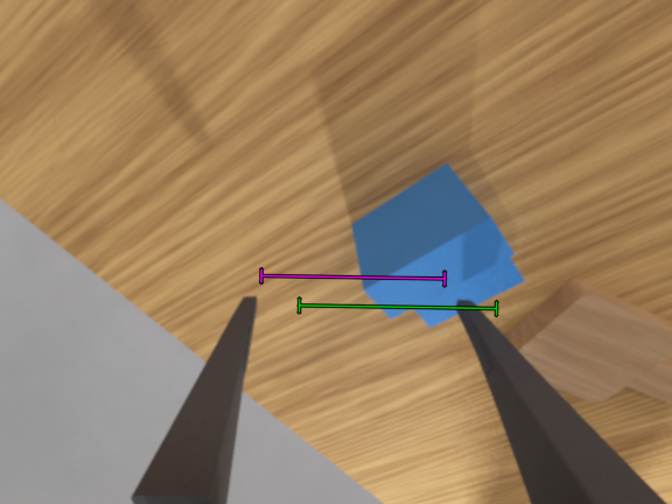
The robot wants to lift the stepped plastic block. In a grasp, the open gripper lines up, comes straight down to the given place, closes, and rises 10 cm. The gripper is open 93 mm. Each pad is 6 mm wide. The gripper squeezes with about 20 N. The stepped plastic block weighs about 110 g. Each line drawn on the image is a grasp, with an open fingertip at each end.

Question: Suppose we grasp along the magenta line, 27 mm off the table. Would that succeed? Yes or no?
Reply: No
